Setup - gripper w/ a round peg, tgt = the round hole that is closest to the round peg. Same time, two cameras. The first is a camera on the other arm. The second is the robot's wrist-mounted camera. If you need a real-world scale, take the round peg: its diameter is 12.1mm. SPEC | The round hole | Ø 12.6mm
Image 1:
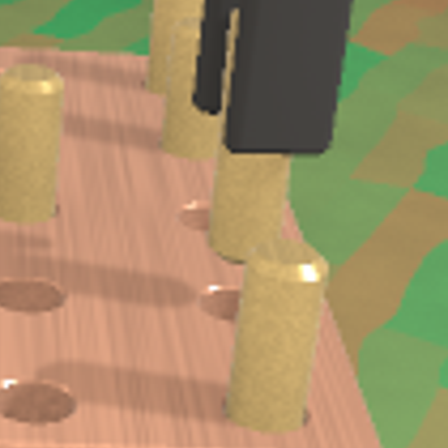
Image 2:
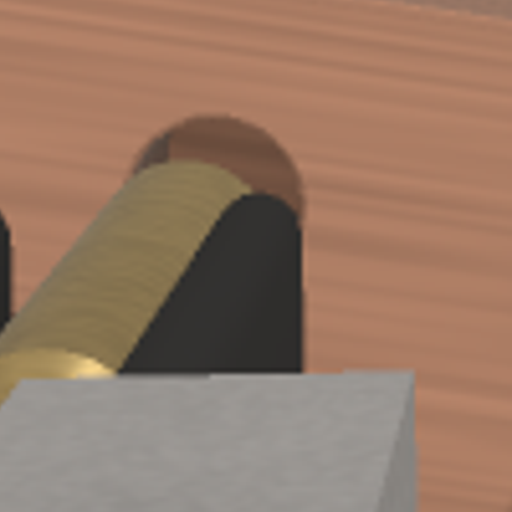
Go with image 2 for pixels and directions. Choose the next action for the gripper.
It's lined up and straight, so push it straight in.
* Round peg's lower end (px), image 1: (242, 253)
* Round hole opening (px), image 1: (235, 304)
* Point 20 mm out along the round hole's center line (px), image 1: (249, 195)
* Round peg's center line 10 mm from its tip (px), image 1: (248, 198)
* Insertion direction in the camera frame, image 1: [-0.07, 0.85, 0.52]
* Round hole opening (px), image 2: (213, 206)
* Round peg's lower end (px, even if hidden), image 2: (190, 241)
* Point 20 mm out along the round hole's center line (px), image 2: (160, 287)
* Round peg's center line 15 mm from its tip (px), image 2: (146, 309)
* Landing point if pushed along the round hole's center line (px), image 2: (213, 206)
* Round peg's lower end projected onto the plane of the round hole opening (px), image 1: (235, 304)
